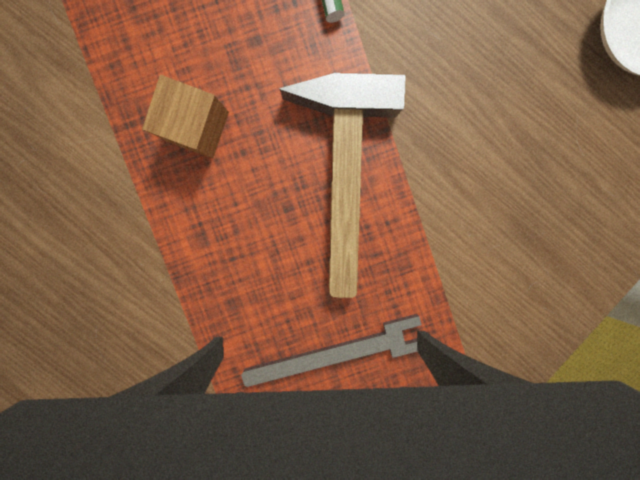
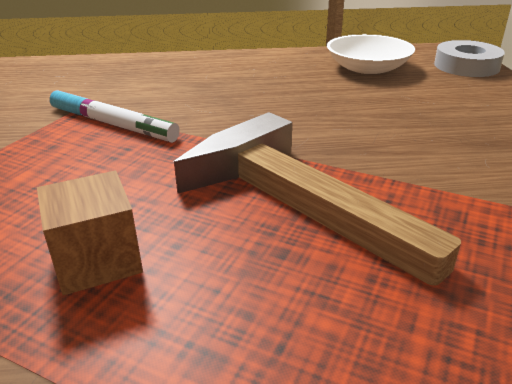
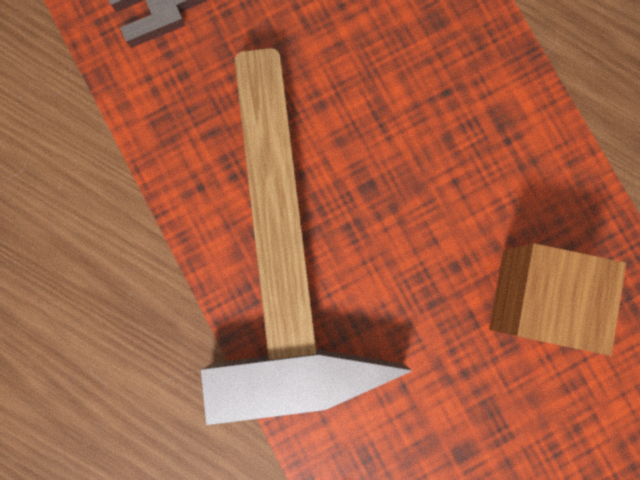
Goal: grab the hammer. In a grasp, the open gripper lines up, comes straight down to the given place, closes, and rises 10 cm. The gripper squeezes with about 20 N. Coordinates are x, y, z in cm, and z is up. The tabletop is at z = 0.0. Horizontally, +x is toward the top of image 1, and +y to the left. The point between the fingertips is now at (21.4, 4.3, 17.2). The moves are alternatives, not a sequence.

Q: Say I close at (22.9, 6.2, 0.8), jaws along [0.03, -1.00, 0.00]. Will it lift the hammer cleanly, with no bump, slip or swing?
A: No

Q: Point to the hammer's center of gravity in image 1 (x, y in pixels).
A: (351, 106)

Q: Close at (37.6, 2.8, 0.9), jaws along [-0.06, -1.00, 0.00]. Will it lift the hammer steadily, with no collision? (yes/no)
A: no

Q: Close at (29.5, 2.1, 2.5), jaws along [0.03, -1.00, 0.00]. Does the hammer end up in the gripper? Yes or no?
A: No

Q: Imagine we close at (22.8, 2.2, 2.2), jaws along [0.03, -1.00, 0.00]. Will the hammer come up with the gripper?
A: No

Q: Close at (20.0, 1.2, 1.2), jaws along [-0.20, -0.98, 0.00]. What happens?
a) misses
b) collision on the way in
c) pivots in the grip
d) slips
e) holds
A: c

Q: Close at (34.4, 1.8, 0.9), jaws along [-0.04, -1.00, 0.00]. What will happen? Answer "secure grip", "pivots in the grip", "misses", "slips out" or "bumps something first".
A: secure grip

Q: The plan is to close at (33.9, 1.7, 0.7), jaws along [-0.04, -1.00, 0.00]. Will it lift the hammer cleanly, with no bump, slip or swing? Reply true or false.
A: true

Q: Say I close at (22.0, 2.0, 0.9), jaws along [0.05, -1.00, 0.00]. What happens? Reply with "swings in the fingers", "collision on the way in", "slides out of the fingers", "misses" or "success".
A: swings in the fingers

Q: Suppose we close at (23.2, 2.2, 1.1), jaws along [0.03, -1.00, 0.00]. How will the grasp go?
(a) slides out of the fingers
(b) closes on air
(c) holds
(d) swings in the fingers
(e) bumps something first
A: d

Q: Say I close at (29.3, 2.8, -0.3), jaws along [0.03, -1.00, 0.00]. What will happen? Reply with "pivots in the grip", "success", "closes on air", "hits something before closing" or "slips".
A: hits something before closing
